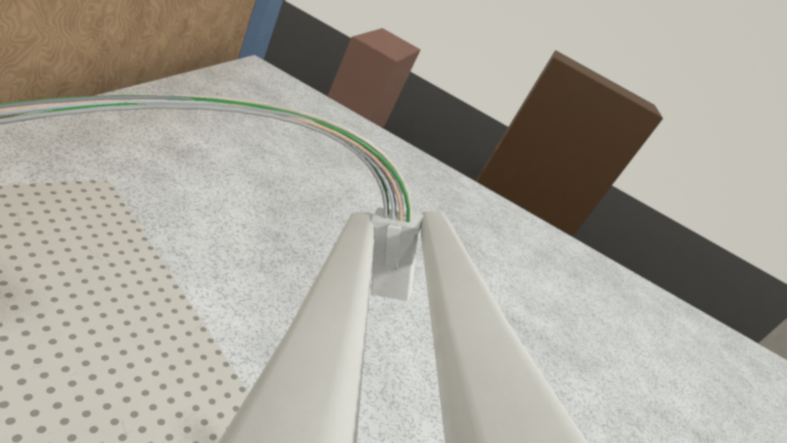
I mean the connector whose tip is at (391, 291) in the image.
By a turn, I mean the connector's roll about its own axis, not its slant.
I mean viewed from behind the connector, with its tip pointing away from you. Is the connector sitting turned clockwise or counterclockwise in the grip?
clockwise
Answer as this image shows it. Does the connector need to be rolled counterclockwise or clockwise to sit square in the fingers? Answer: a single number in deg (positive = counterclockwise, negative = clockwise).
+12
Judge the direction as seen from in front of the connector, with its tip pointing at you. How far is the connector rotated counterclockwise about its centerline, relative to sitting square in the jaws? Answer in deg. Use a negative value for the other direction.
+12
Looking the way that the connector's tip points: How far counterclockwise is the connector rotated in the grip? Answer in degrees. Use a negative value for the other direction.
-12
